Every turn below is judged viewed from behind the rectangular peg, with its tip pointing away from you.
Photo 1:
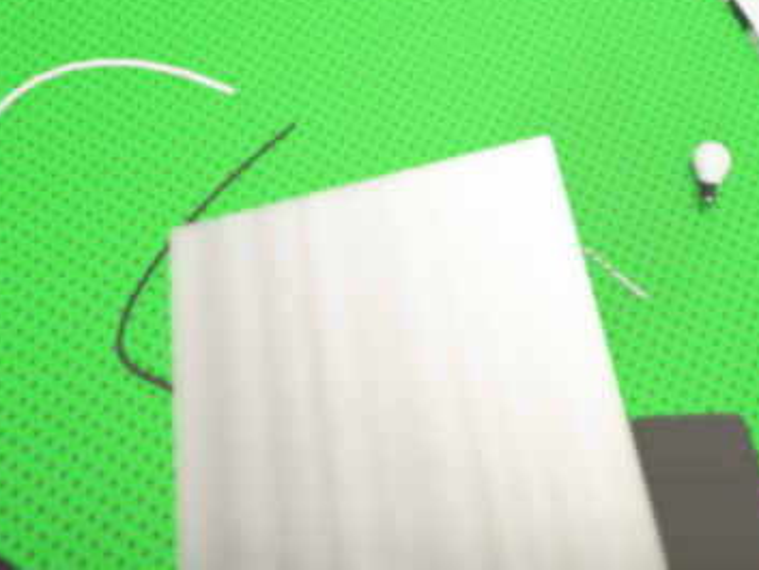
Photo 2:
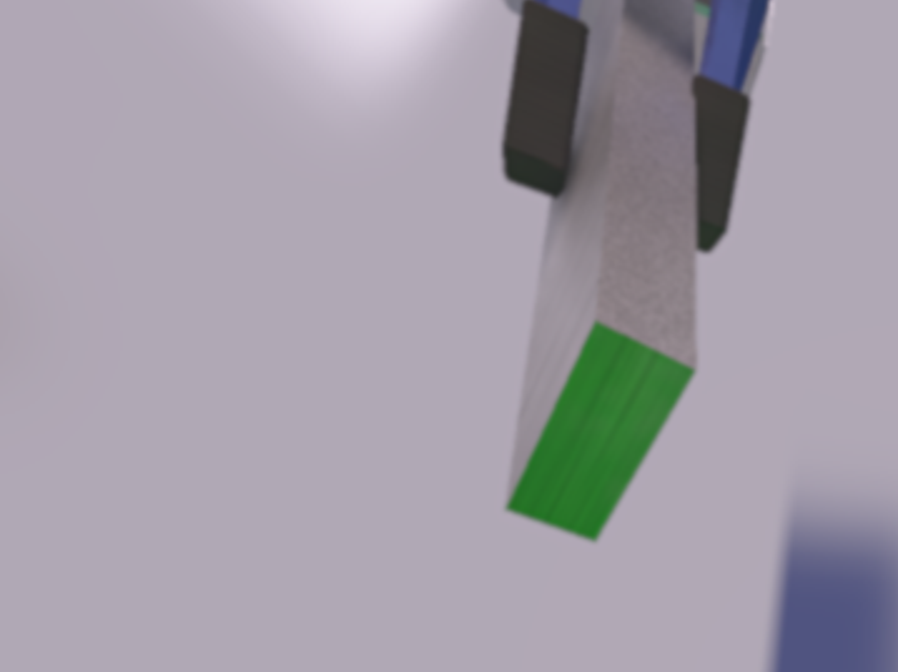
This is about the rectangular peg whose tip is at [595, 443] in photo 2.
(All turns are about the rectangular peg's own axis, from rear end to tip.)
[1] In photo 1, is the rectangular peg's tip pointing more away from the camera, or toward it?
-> Away
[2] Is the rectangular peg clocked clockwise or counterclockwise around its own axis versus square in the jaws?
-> Counterclockwise
